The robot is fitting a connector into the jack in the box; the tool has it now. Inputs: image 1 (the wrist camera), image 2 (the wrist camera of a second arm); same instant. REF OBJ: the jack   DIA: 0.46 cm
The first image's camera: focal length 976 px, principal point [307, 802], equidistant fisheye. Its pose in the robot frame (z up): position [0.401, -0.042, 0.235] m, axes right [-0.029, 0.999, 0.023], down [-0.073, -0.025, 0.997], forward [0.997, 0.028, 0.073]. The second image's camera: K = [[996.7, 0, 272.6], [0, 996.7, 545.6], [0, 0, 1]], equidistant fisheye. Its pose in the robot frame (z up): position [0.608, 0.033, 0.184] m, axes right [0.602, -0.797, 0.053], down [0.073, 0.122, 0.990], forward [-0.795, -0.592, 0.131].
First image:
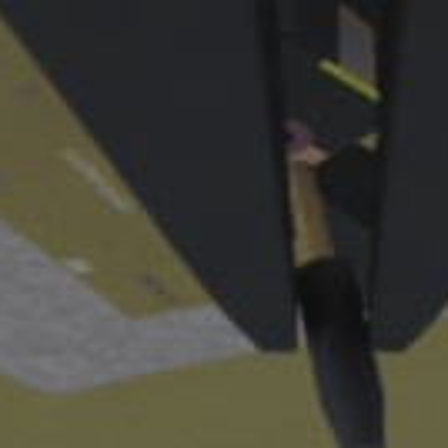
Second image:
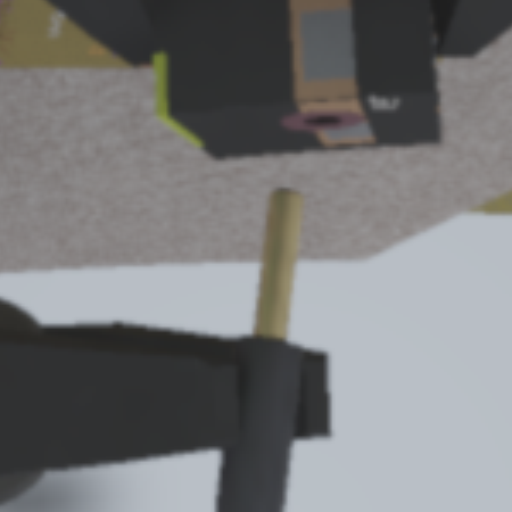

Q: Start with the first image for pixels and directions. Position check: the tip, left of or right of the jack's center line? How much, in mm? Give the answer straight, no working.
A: 2.7 mm right
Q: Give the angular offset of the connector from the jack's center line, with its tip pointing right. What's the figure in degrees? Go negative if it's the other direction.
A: -11
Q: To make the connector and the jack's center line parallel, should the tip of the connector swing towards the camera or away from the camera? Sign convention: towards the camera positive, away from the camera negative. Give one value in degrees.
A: 1
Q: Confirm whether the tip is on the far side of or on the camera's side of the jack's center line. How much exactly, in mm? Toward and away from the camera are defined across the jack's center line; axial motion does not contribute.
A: 3.9 mm to the camera's side
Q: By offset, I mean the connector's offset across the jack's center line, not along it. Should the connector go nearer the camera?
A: No
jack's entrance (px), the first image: [277, 137]
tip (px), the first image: [296, 165]
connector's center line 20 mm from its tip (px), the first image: [325, 284]
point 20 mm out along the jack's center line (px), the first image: [275, 251]
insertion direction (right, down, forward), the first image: [0.00, -1.00, -0.03]
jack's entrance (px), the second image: [323, 120]
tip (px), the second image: [287, 191]
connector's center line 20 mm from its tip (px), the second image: [267, 360]
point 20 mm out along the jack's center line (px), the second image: [331, 290]
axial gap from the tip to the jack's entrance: 8.0 mm
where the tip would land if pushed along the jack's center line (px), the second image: [283, 125]
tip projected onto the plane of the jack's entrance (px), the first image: [297, 122]
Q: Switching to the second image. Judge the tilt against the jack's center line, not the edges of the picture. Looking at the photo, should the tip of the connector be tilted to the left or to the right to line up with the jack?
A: To the left.
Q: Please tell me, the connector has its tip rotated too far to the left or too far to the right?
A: Too far to the right.
